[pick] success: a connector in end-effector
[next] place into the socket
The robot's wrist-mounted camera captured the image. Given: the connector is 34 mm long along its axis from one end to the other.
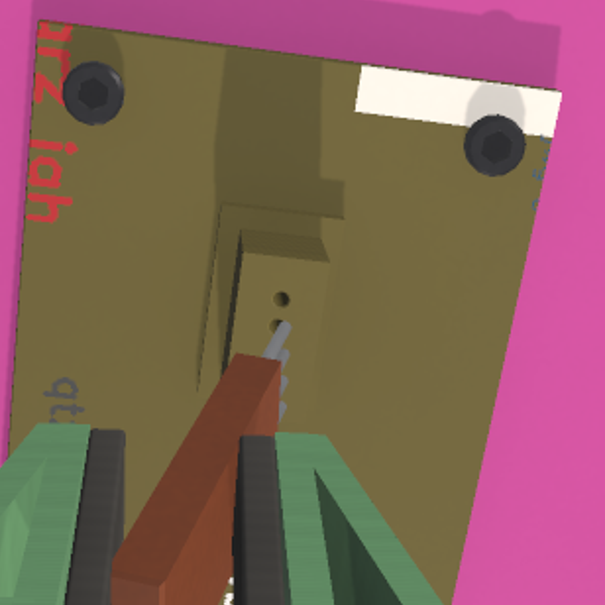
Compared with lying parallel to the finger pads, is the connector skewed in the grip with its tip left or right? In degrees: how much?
17° right

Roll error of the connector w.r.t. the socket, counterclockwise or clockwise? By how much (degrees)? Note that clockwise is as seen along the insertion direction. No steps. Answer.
4° counterclockwise

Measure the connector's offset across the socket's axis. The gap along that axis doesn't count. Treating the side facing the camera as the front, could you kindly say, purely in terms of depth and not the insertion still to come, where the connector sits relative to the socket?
In front of it

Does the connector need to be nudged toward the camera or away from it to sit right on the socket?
Away from it

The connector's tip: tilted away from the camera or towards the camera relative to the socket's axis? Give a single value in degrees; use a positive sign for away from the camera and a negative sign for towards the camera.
-7

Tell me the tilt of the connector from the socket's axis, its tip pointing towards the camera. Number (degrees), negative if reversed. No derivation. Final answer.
7

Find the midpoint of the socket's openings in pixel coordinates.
(274, 340)

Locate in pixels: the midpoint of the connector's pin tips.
(283, 367)

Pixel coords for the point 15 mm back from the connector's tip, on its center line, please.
(229, 469)

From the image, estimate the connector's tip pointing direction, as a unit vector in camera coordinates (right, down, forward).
[0.27, -0.51, 0.82]

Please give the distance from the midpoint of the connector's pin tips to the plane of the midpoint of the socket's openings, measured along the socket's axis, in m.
0.009

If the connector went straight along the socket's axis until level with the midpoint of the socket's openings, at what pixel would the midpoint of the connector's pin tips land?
(276, 331)
